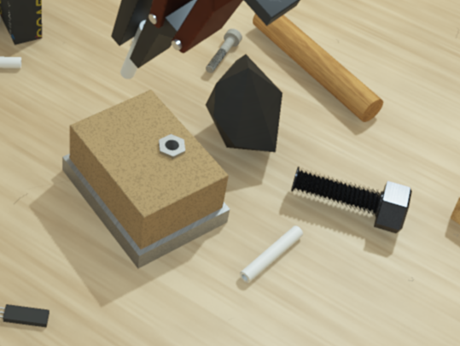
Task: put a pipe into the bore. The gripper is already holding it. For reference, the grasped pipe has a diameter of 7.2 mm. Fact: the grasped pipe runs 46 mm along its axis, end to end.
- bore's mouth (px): (172, 145)
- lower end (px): (127, 72)
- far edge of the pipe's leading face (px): (128, 66)
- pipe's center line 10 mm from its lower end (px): (131, 63)
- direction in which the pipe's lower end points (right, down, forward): [-0.18, 0.44, 0.88]
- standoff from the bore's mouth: 71.7 mm
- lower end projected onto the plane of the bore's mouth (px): (121, 166)
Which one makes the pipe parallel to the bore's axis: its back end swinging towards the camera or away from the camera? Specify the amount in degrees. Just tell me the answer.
17 degrees away
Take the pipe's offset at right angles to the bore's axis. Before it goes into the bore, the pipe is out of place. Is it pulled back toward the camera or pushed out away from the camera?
Pulled back
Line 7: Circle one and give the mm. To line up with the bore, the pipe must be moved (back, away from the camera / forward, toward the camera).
Back, away from the camera, 18.8 mm
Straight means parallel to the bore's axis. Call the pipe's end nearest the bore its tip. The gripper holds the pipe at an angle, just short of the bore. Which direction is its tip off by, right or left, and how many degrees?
Left, 10 degrees
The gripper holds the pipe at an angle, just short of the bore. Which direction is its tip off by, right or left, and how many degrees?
Left, 10 degrees
